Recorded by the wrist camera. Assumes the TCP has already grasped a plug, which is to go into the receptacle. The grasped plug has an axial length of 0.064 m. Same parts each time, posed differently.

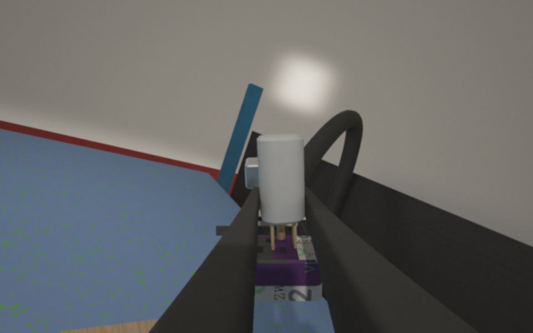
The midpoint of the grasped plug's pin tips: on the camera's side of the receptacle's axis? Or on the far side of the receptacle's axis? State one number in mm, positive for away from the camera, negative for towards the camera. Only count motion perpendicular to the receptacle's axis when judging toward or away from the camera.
0.5
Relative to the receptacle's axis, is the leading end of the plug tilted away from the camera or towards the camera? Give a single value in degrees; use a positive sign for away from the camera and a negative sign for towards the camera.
-1
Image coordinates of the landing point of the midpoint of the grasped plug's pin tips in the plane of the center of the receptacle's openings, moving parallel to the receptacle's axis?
(282, 244)
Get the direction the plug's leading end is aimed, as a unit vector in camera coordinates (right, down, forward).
[0.04, 0.98, 0.17]
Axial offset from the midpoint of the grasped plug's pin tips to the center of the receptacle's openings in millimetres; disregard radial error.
0.9 mm

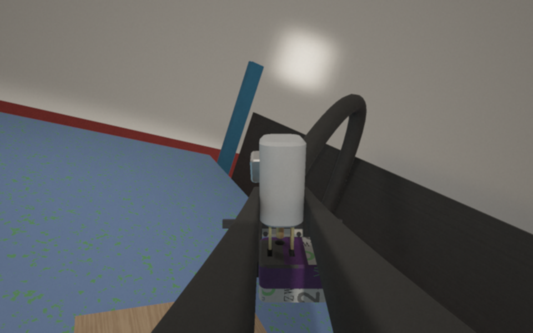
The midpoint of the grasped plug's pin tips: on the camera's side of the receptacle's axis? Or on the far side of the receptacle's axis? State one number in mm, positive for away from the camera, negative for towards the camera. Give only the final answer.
0.0
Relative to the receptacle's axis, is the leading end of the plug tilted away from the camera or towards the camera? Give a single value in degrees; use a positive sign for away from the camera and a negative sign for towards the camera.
0
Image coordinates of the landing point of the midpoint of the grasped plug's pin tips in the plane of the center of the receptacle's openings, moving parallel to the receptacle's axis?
(280, 247)
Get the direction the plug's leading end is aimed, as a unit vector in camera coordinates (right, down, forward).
[0.00, 0.96, 0.26]
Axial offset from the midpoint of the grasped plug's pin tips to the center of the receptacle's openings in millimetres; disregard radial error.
3.6 mm

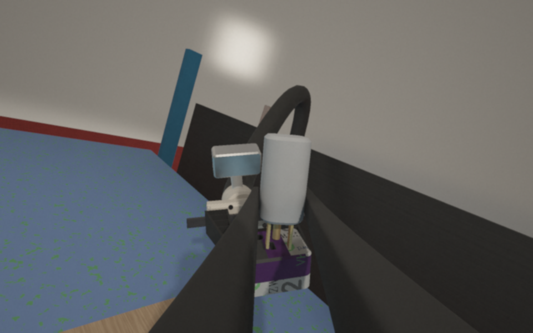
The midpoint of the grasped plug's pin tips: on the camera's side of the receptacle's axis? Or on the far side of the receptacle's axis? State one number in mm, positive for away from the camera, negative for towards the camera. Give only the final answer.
-5.4
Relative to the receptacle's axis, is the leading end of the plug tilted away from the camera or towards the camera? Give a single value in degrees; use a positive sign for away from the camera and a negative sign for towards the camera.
-7
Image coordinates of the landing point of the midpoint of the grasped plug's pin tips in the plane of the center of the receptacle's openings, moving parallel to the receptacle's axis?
(276, 247)
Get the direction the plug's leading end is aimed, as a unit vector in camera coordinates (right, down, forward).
[-0.08, 0.98, 0.17]
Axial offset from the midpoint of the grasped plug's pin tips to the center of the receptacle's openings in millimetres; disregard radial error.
3.0 mm

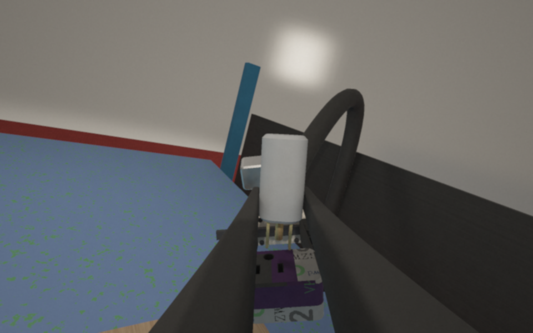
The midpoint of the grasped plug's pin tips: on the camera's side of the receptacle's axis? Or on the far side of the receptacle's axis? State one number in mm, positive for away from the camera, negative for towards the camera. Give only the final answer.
8.3
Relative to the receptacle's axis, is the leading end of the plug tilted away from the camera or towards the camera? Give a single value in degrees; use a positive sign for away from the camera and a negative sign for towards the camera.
-7
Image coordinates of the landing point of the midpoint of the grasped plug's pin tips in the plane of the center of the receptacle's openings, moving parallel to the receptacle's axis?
(279, 253)
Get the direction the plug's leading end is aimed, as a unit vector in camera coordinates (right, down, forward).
[-0.05, 0.99, 0.14]
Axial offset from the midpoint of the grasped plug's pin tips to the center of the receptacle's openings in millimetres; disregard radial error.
6.9 mm

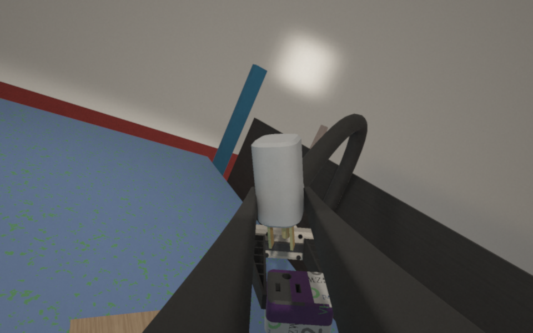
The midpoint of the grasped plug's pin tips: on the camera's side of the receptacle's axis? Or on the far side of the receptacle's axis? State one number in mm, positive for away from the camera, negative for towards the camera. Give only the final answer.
-3.6
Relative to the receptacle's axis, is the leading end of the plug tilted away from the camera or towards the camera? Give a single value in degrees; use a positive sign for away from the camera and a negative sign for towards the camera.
2
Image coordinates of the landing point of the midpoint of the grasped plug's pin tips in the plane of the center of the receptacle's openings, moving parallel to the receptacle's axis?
(279, 284)
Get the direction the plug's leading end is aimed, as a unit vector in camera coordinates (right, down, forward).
[0.08, 0.96, 0.27]
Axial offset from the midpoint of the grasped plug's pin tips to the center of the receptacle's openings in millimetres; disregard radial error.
29.9 mm
